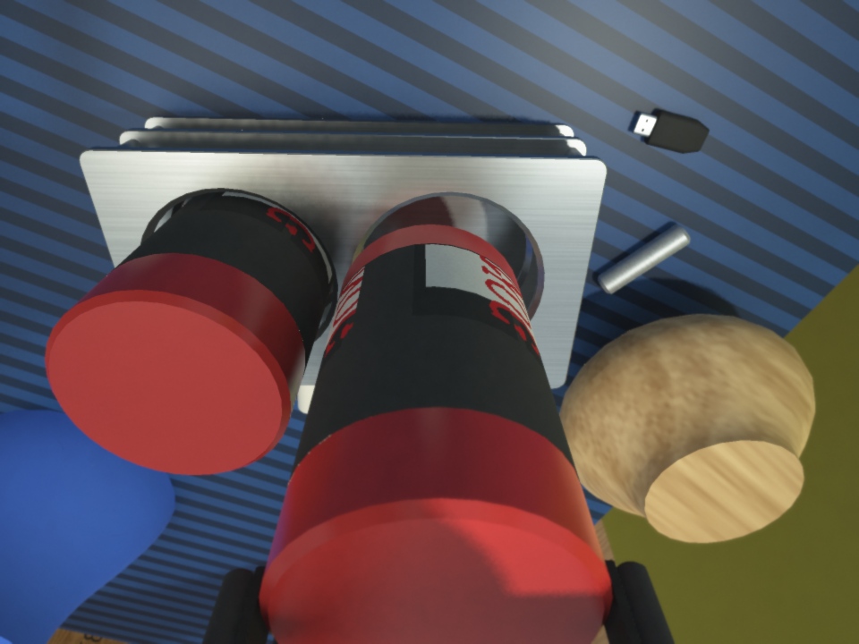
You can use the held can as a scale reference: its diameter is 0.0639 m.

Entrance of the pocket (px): [447, 286]
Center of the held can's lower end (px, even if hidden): [430, 306]
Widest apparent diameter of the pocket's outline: 183 px
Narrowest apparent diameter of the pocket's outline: 161 px
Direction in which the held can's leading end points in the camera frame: [-0.01, -0.54, 0.84]
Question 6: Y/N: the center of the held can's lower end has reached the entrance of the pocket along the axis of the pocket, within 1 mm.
No
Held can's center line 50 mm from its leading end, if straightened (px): [430, 397]
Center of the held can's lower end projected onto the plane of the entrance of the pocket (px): [429, 292]
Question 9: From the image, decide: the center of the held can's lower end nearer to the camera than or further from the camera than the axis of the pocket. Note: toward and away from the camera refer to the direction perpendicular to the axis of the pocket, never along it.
Further
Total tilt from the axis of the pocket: 0°
